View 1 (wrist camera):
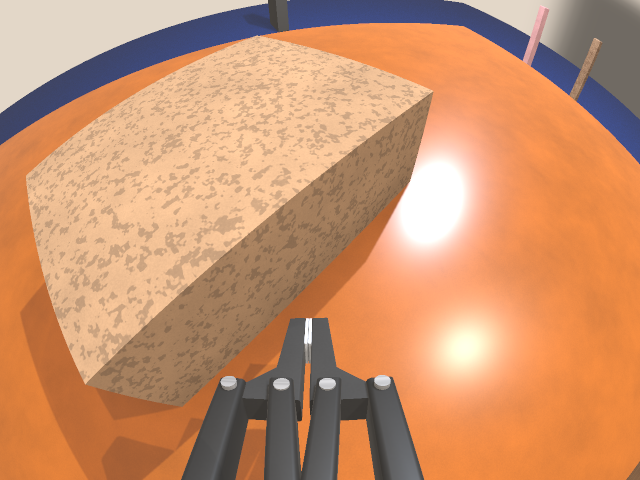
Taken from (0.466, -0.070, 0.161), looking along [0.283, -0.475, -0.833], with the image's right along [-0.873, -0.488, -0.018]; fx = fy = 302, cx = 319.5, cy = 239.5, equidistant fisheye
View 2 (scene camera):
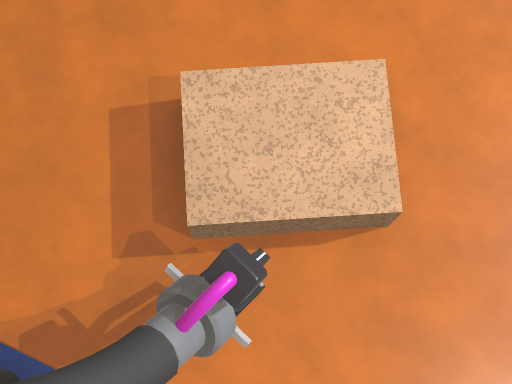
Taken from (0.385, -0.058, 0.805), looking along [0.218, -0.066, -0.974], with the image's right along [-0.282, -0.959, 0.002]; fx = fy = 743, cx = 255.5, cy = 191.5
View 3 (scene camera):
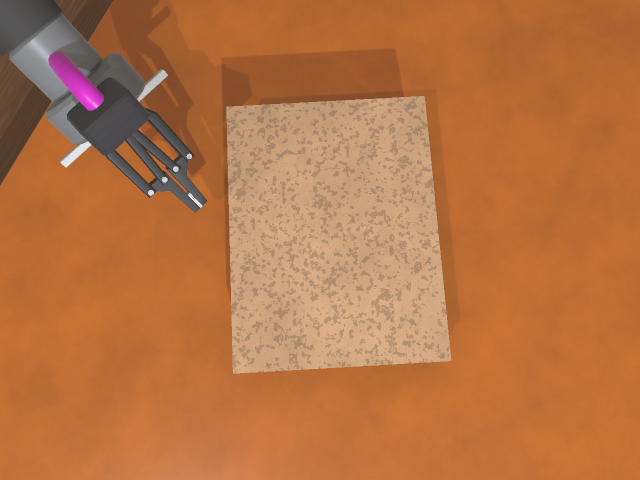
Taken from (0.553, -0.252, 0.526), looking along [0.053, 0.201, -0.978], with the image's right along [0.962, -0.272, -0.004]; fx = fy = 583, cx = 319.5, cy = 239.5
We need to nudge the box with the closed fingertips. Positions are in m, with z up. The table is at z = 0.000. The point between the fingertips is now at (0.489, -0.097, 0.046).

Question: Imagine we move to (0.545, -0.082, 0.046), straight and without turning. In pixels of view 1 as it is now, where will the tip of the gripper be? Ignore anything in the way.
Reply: (183, 294)

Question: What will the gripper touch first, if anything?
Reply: The box
